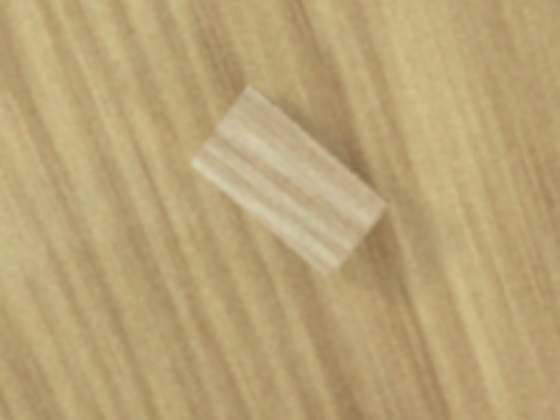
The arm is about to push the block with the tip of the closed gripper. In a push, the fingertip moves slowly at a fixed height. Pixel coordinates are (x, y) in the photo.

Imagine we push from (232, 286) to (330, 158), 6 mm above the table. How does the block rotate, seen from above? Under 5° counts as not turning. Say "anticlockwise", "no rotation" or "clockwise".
anticlockwise
